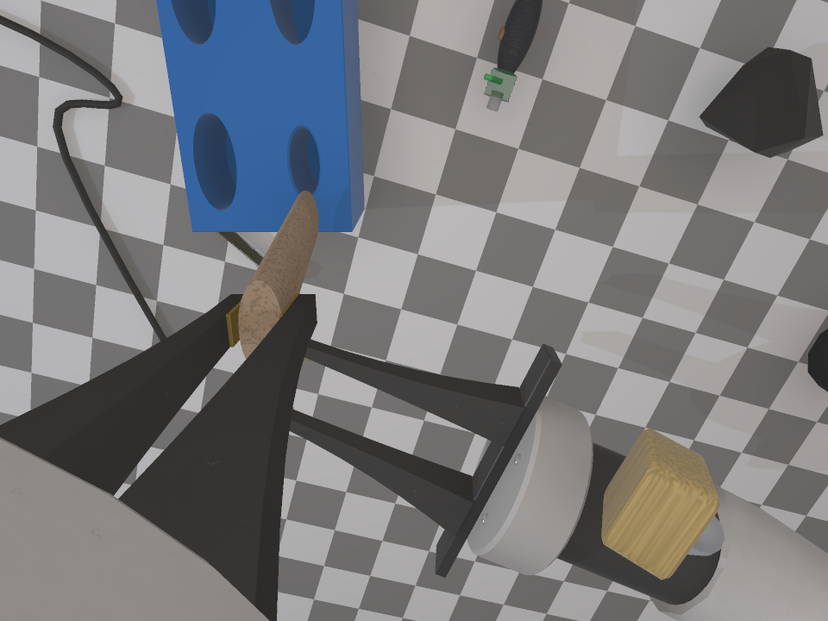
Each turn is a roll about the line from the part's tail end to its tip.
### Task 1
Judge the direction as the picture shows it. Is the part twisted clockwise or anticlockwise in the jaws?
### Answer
Clockwise

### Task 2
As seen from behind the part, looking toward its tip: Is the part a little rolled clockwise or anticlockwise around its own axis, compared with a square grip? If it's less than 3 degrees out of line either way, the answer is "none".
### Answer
Clockwise

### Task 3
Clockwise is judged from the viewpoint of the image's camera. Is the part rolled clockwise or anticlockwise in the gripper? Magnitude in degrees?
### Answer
Clockwise, 5 degrees
